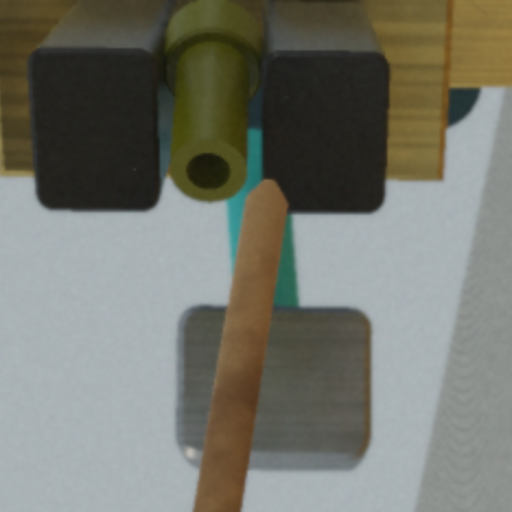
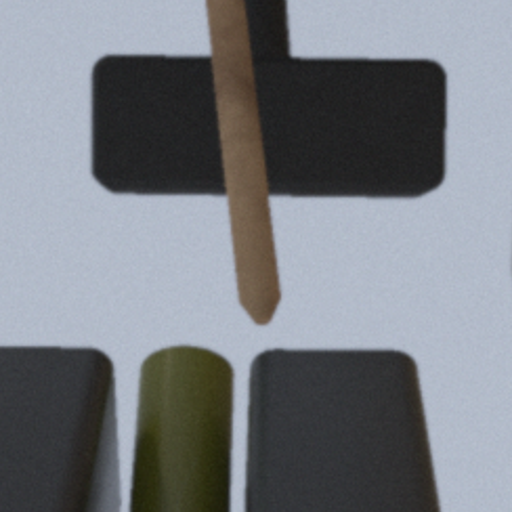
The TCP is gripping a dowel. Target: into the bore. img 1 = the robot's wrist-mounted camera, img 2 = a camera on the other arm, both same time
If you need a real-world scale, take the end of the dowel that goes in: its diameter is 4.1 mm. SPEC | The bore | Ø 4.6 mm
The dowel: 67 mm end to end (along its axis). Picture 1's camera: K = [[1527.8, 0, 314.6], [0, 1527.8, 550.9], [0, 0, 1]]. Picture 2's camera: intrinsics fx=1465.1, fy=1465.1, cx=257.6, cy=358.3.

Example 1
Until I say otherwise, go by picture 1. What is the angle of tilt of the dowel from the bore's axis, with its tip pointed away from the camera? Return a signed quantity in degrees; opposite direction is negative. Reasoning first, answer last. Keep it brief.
Tip at (269, 185)
30 mm back along its center line: (228, 438)
If it were straight, that would be at (268, 409)
The difference has a component of 35.0 px away from the camera
At about 8.2 px/mm, that's 35.0 / 8.2 = 4.3 mm
Its tail end leans asin(4.3 / 30) = 8° that way, so its tip points toward the camera
Answer: -8

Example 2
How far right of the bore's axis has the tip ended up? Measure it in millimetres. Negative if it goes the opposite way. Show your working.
Tip at (269, 185), bore at (208, 171)
Gap along the axis ≈ 11.0 mm
Pushed straight in, it lands at (269, 117)
Its miss has a component of 59.8 px right
Scale that way ≈ 9.79 px/mm
Offset = 59.8 / 9.79 = 6.1 mm
Answer: 6.1

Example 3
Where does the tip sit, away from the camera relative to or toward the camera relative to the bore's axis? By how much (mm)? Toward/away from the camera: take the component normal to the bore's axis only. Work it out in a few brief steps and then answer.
Picture 1: tip at (269, 185), bore at (208, 171)
Picture 2: tip at (262, 321), bore at (187, 373)
Let g be the gap along the axis, d the offset away from picture 1's camera, and s the offset to the right in picture 1
s ≈ 6.1 mm
In picture 1 it looks 0.9 mm out along the axis: 0.6 g + 0.8 d - 0.02 s = 0.9
In picture 2 it looks 5.3 mm out along the axis: 0.81 g + 0.58 d + 0.06 s = 5.3
Solving: g = 11.2 mm, d = -7.1 mm
Answer: Toward, 7.1 mm

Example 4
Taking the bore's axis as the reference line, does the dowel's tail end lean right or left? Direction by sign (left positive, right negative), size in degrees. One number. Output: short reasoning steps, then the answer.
Tip at (269, 185)
30 mm back along its center line: (228, 438)
If it were straight, that would be at (268, 409)
The difference has a component of 38.8 px left
At about 11.8 px/mm, that's 38.8 / 11.8 = 3.3 mm
Its tail end leans asin(3.3 / 30) = 6° that way, so its tip points right
Answer: 6

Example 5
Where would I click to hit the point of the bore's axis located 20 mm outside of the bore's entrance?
(202, 300)

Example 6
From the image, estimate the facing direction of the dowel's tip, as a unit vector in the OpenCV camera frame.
[0.10, -0.85, 0.52]

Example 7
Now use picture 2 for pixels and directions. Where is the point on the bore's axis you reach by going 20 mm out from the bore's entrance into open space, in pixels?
(196, 200)

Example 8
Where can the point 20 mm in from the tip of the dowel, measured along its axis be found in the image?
(242, 148)

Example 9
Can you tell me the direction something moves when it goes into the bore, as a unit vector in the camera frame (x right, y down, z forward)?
[-0.01, 0.81, -0.59]

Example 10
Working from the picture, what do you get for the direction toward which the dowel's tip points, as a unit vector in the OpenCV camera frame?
[0.10, 0.88, -0.47]

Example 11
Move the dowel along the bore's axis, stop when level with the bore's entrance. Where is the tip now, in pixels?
(261, 418)

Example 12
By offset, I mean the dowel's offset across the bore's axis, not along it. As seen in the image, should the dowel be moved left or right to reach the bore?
Left

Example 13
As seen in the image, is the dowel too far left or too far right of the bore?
Too far right
